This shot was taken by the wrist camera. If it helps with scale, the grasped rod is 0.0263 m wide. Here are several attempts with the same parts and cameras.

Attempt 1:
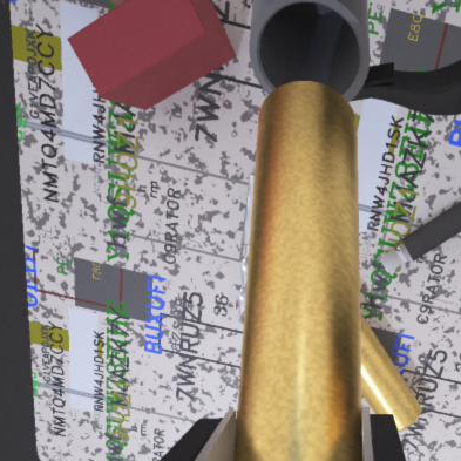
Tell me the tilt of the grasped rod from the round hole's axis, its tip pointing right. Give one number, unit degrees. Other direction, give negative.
0.5
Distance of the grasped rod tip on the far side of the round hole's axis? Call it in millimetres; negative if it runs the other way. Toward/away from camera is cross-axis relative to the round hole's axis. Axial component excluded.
-2.2
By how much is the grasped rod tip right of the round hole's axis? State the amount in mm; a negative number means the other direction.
-0.3
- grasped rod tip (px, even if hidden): [308, 122]
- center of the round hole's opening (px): [310, 59]
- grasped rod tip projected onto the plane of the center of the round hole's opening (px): [309, 52]

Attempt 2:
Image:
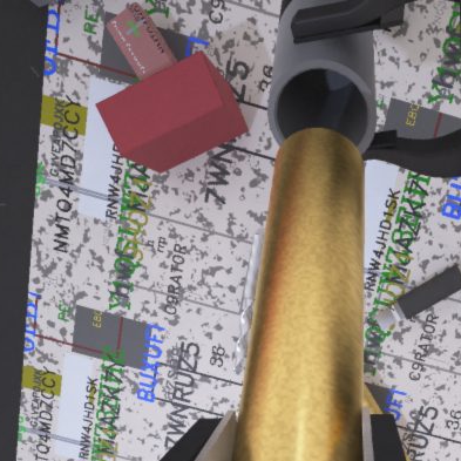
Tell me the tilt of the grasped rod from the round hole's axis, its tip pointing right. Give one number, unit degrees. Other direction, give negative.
1.2
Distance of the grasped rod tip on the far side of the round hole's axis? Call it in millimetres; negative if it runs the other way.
-1.0
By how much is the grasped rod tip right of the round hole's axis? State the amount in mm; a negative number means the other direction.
0.0
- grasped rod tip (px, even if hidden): [320, 167]
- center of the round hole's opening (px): [322, 119]
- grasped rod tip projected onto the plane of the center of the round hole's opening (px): [322, 116]

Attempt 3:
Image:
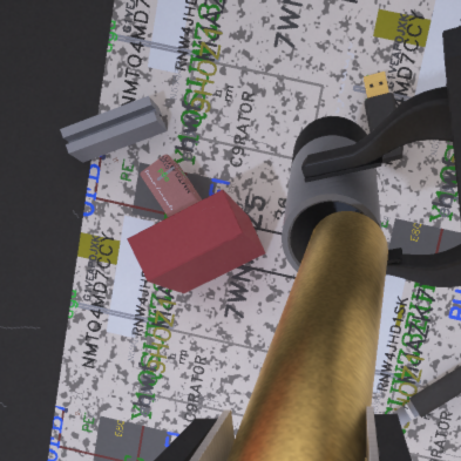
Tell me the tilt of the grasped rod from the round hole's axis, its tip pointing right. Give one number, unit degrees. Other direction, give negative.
6.6
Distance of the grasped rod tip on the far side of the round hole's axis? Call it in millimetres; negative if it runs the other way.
-2.1
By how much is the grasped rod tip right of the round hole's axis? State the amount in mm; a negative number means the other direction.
5.8
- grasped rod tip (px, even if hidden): [349, 248]
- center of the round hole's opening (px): [332, 243]
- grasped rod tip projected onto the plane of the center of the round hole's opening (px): [349, 238]

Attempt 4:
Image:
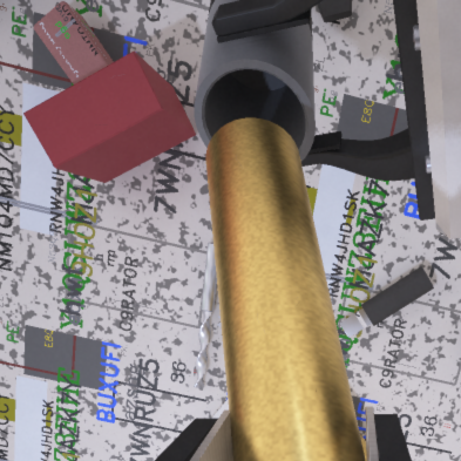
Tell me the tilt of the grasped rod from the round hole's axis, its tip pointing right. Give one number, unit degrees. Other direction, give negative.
-7.8
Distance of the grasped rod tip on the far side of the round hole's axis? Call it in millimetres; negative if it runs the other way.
2.0
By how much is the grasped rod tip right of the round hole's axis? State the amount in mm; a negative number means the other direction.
-0.2
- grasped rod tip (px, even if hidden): [253, 158]
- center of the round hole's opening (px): [256, 124]
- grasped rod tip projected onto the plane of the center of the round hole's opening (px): [254, 130]

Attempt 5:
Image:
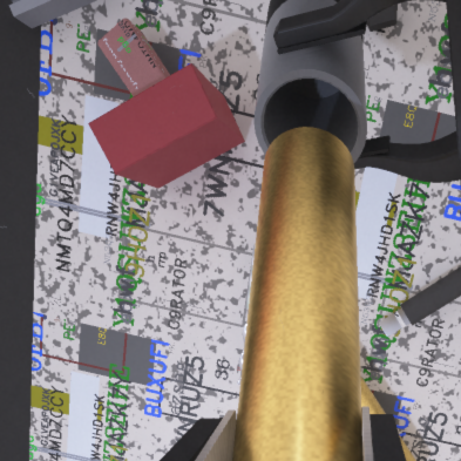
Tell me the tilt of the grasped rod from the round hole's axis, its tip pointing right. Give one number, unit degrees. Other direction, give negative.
0.0
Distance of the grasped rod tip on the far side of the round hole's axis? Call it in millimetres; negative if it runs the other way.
0.0
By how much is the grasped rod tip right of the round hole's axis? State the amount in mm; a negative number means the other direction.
0.0
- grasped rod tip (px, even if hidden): [309, 167]
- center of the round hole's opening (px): [311, 130]
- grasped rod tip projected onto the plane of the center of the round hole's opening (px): [311, 130]

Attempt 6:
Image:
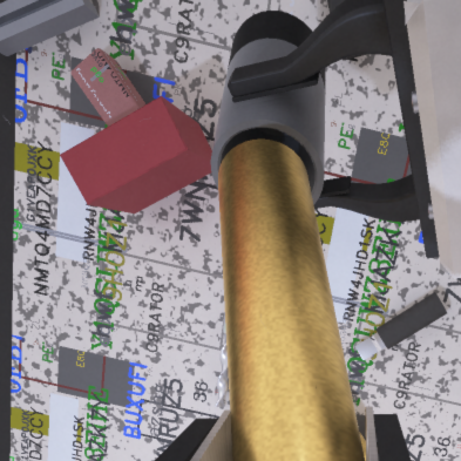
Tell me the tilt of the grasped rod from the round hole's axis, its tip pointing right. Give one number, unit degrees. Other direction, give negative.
-7.8
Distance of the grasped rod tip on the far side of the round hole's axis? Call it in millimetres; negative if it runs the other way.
-4.5
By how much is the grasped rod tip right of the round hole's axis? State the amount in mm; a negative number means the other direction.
-1.3
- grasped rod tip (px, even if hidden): [263, 179]
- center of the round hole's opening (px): [268, 175]
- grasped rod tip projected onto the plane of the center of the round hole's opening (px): [265, 161]

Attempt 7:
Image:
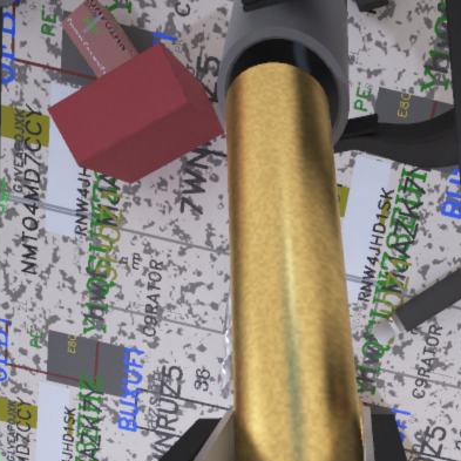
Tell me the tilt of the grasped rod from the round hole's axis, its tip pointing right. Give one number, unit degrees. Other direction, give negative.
-7.0
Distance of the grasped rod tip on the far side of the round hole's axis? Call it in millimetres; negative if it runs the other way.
-1.7
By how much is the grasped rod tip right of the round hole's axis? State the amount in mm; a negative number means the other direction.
-1.5
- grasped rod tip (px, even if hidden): [277, 105]
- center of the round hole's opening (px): [284, 102]
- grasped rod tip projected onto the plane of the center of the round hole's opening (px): [278, 95]

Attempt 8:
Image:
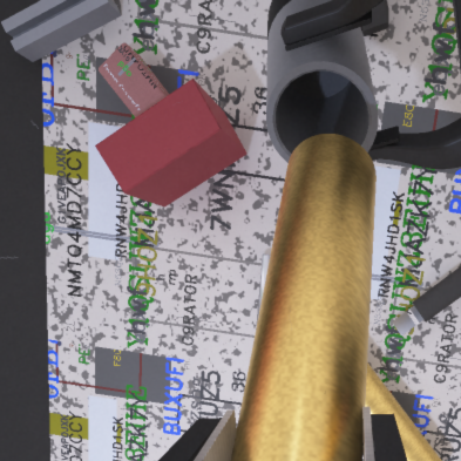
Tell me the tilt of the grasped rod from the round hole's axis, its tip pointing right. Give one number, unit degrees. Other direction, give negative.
7.6
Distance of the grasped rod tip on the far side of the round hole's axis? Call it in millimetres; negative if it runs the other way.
3.2
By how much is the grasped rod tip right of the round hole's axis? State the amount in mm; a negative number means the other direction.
1.5
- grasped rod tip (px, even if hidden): [332, 173]
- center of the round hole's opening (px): [322, 123]
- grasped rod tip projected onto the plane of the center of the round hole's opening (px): [328, 133]
